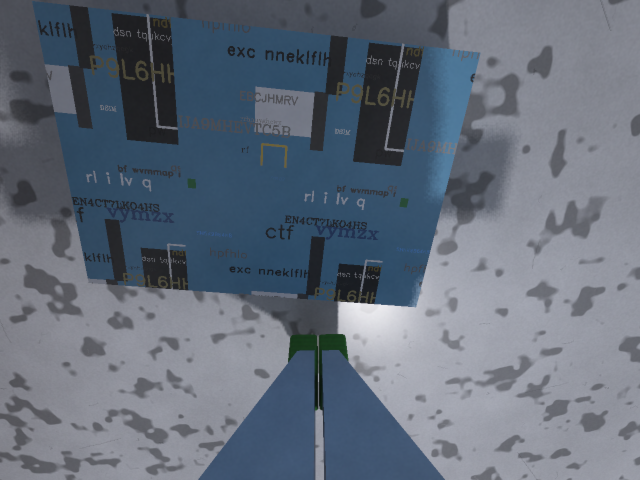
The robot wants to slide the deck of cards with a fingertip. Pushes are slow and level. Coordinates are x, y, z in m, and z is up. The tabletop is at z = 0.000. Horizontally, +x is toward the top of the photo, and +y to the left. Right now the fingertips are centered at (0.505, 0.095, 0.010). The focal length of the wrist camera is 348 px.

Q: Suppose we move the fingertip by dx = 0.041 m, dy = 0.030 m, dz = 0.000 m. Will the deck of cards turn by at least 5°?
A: Yes.
